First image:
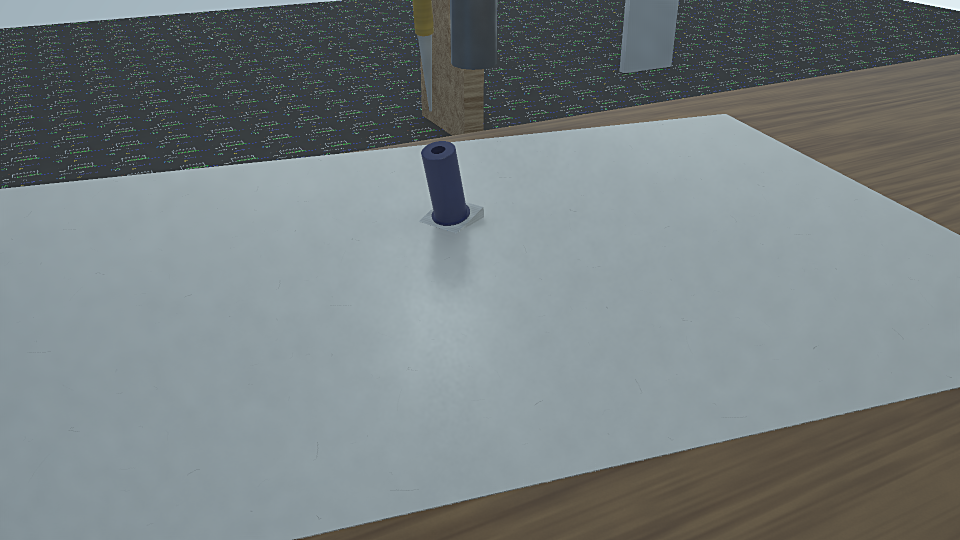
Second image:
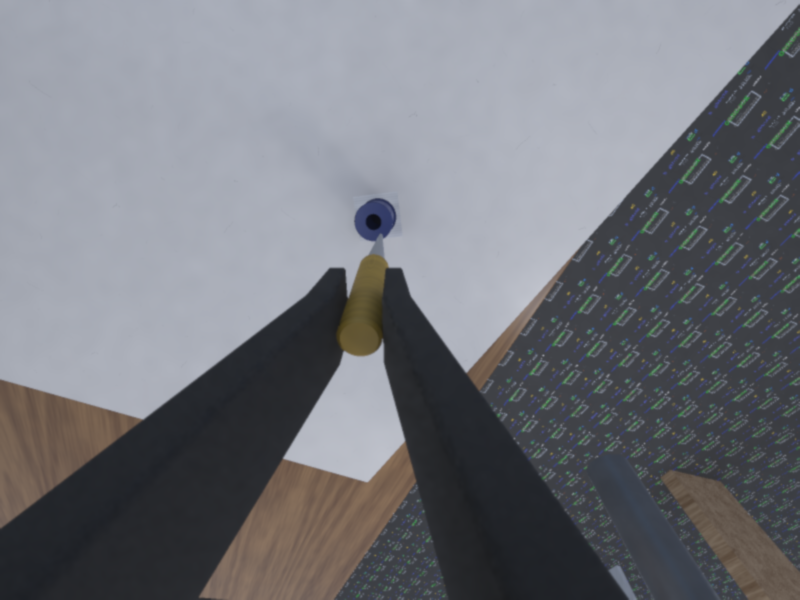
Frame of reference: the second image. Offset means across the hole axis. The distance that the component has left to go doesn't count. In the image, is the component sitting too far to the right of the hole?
Yes

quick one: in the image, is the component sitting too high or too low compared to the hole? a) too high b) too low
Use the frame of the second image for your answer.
b

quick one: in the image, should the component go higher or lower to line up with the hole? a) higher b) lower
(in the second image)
a

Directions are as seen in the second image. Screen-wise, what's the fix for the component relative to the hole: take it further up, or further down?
Take it further up on the screen.

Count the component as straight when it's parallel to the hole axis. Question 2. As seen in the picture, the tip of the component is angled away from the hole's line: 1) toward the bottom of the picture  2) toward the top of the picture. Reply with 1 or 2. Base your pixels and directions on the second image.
2
